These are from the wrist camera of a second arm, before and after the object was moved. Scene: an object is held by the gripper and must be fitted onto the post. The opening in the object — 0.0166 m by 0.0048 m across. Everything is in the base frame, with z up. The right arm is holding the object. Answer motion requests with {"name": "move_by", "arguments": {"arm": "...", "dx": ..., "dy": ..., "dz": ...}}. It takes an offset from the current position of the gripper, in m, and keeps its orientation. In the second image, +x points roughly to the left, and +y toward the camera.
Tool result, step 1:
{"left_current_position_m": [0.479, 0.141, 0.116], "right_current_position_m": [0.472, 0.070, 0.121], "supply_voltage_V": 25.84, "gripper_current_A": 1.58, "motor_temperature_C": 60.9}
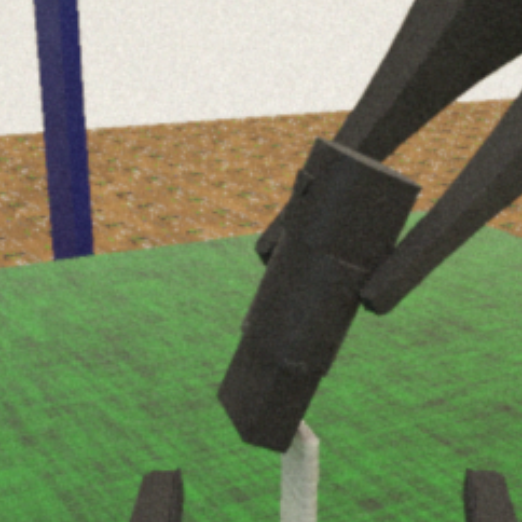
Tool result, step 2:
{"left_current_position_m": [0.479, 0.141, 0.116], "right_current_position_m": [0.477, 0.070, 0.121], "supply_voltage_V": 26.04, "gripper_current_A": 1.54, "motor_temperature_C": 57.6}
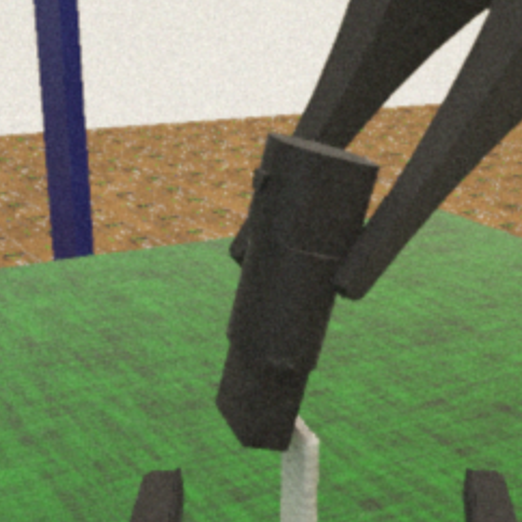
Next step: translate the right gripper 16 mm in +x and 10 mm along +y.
{"name": "move_by", "arguments": {"arm": "right", "dx": 0.016, "dy": 0.010, "dz": 0.000}}
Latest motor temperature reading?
57.6 C
